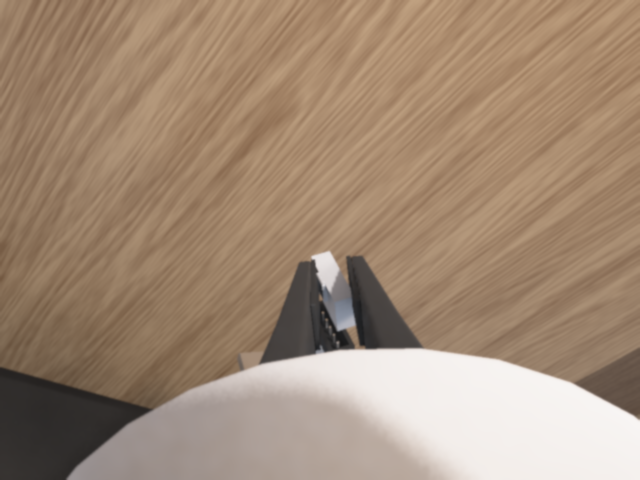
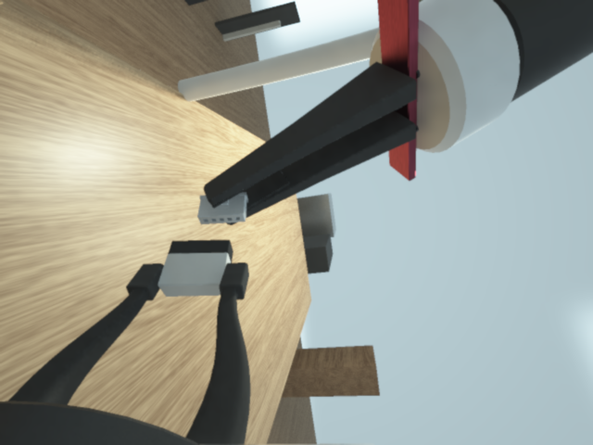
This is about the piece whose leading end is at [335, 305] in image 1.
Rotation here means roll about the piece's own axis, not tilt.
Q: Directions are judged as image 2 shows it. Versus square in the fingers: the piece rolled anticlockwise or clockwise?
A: clockwise

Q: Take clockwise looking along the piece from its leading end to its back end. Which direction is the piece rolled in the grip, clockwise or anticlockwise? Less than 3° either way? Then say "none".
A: clockwise

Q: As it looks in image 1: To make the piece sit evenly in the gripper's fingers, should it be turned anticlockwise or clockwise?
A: clockwise

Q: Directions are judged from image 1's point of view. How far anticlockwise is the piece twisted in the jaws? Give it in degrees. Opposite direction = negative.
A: +15
